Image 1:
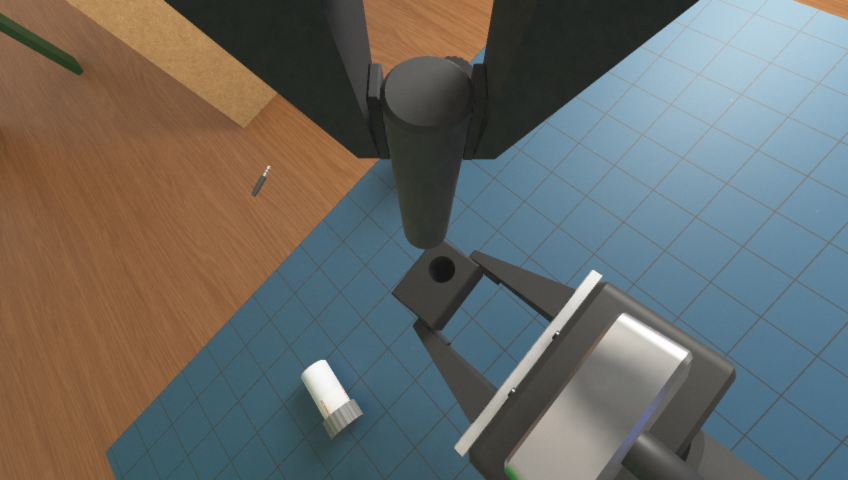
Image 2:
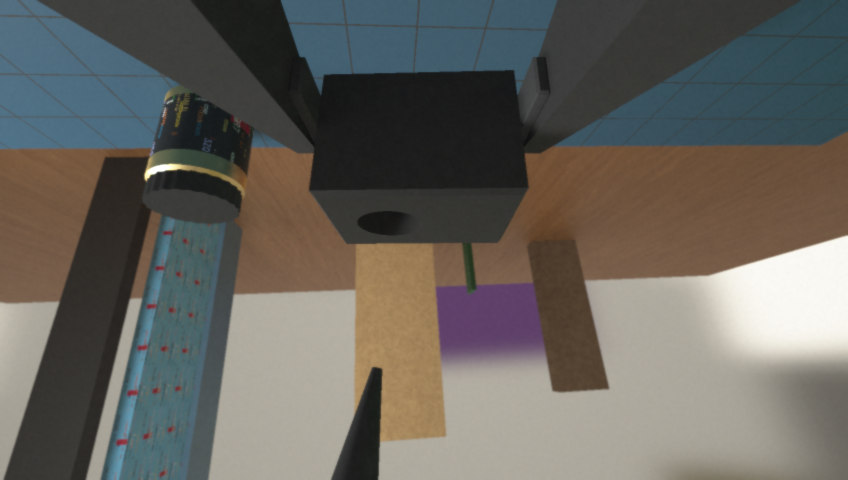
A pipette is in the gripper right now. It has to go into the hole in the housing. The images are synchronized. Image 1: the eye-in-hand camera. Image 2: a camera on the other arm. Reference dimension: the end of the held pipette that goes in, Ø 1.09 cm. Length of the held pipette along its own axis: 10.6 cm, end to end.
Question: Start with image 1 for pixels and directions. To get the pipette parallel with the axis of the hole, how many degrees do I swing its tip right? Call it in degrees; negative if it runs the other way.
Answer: 13

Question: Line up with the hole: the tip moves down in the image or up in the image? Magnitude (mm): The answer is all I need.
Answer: 4.6 mm down
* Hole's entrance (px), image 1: (441, 269)
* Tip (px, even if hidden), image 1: (425, 246)
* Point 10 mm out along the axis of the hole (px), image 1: (438, 265)
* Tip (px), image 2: (377, 368)
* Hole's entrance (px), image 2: (389, 224)
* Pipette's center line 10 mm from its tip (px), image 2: (366, 423)
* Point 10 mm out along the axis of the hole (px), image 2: (388, 267)
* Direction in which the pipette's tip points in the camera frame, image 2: [0.14, -0.84, 0.51]
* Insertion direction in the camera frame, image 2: [0.00, -0.93, 0.37]
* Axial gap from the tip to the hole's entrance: 30.0 mm
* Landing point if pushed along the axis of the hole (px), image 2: (383, 231)
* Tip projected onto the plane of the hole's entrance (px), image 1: (437, 261)
